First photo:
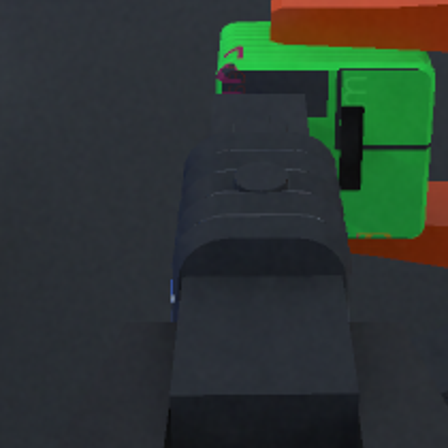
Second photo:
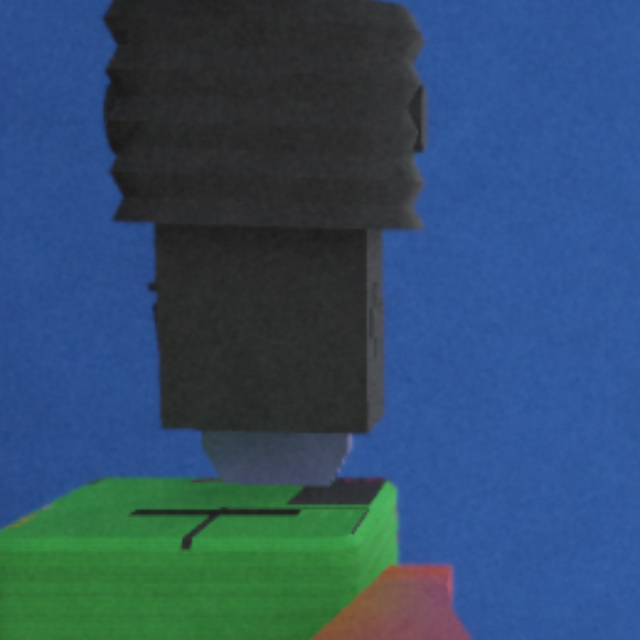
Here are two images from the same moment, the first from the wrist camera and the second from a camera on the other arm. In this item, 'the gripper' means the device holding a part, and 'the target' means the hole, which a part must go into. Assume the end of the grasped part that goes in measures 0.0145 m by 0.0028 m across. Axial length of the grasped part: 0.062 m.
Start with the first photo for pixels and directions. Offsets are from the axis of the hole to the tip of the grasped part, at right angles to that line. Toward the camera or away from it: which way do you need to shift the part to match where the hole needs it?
Away
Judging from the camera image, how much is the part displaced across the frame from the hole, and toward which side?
13.9 mm toward the left
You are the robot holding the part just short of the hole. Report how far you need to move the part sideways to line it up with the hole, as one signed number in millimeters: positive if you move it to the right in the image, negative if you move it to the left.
+13.9 mm
